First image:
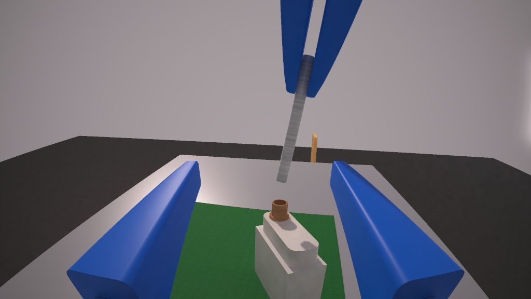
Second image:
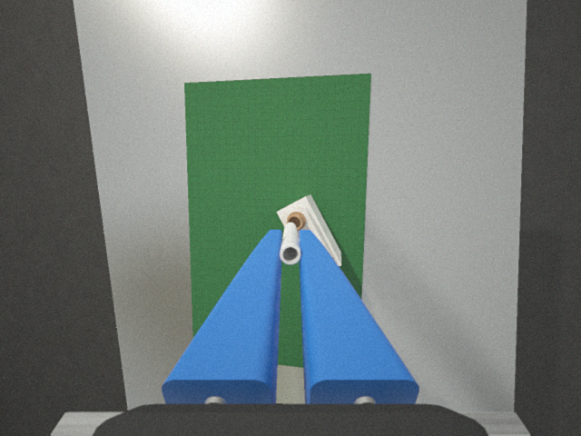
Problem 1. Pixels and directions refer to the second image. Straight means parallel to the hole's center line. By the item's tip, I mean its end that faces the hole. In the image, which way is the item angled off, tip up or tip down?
Tip down
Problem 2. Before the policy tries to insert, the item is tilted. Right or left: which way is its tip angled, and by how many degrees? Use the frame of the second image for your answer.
Left, 9 degrees
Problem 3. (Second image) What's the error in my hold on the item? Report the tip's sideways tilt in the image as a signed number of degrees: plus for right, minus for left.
-9°
